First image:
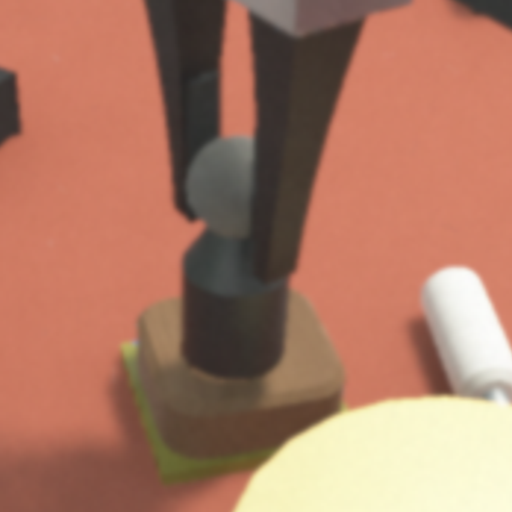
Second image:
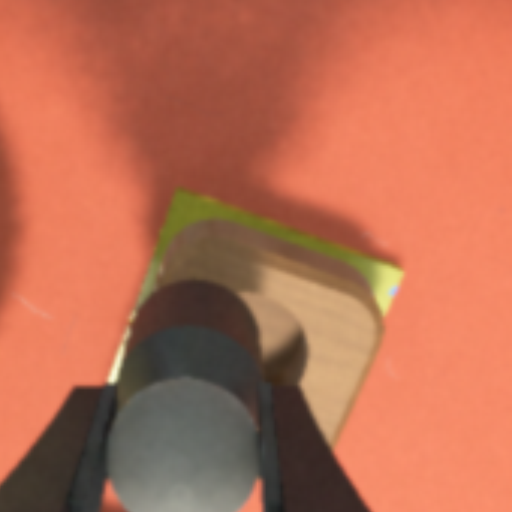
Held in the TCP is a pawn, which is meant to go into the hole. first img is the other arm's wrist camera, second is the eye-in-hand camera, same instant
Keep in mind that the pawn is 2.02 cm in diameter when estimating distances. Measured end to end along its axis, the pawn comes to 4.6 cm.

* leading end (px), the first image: (232, 348)
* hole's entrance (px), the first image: (231, 348)
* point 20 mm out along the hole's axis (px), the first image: (233, 269)
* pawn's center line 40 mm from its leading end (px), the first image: (239, 172)
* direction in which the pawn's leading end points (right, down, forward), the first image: [0.02, 0.66, 0.75]
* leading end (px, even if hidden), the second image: (194, 341)
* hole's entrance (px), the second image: (243, 354)
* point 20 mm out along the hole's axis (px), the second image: (245, 406)
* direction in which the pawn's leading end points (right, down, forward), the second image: [0.00, -0.36, 0.93]
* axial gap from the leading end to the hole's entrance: 7.8 mm
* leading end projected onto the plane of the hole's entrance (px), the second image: (195, 324)
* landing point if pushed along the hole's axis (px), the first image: (231, 378)

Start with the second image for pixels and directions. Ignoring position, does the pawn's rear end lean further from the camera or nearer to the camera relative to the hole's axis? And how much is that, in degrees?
0°

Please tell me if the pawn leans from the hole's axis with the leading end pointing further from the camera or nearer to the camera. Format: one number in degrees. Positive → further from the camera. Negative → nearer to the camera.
0

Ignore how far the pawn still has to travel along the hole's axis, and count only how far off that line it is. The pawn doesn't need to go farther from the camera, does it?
Yes, it does.

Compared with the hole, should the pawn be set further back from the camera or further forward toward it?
Further back
